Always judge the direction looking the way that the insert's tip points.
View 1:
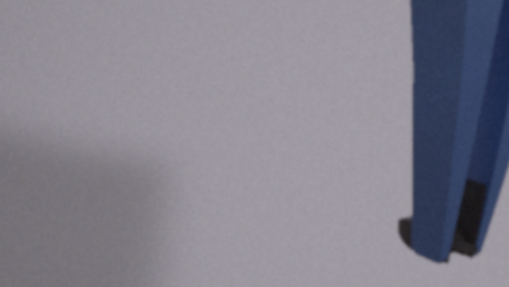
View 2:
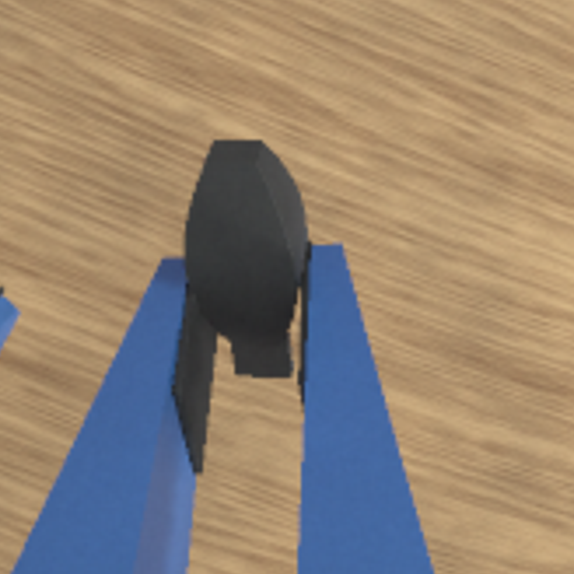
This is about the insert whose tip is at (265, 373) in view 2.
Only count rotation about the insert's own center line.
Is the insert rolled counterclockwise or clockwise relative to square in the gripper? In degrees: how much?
Clockwise, 6 deg
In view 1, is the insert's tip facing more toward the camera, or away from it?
Toward
